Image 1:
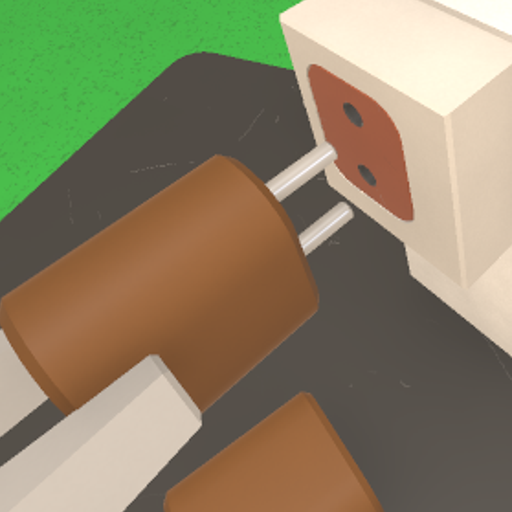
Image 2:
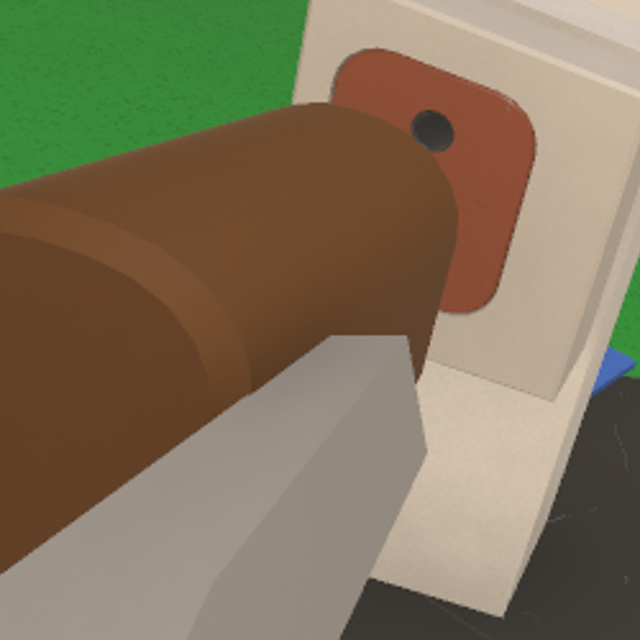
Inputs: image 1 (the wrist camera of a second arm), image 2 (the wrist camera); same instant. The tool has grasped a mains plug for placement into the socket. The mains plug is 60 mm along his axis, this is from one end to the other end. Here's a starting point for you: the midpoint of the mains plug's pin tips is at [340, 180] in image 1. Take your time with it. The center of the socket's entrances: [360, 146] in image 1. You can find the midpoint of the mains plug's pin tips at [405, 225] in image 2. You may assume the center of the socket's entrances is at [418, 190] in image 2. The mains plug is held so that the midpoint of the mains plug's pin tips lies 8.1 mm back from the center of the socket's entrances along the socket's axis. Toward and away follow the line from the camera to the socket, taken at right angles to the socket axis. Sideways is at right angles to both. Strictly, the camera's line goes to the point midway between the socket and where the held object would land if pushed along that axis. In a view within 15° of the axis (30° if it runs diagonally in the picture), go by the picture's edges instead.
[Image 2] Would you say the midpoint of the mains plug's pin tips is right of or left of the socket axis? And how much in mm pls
1 mm right

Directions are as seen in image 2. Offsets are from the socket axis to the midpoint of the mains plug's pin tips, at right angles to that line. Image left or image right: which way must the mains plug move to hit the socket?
Image left

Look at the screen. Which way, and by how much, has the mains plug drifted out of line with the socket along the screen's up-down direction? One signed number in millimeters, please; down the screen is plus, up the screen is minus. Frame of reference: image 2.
+3 mm

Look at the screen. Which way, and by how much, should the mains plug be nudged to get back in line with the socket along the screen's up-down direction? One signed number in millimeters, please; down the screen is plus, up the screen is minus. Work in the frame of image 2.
-3 mm

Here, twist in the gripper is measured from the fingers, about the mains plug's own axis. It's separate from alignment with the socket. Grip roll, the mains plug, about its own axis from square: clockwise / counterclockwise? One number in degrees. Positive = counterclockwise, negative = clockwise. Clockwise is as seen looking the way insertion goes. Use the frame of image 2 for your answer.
-21

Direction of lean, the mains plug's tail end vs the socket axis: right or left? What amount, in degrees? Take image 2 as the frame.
0°
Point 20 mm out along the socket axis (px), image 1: [287, 202]
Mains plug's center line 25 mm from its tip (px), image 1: [242, 256]
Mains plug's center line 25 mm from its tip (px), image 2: [307, 291]
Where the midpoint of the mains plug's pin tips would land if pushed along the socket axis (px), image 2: [429, 209]
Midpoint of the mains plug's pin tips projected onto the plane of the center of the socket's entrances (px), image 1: [368, 158]
